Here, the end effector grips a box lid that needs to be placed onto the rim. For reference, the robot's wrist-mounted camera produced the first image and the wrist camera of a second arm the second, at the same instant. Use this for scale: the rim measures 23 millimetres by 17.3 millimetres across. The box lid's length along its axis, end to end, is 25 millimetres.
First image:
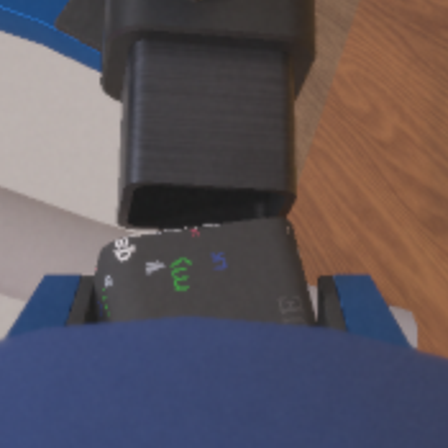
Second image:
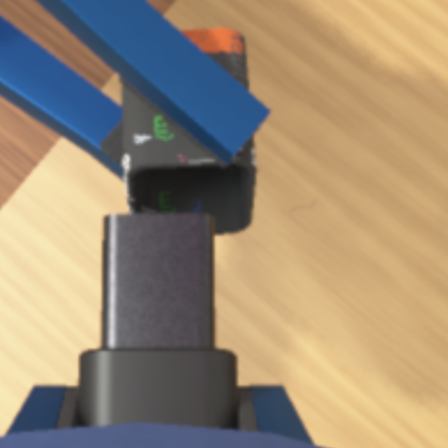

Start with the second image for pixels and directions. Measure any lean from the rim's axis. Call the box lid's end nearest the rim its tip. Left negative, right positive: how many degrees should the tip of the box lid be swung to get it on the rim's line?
-3°
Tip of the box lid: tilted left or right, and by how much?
Right by 3°
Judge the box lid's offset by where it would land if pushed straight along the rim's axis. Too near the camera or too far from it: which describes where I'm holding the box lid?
Too near the camera.
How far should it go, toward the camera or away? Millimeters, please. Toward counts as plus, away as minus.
-1.2 mm
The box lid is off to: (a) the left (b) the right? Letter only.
b
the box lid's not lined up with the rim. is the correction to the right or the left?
to the left
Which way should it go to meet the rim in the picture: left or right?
Left
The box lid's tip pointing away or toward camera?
toward
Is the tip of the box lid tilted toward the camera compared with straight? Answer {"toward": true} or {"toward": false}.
{"toward": true}
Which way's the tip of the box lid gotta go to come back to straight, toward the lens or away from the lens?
Away
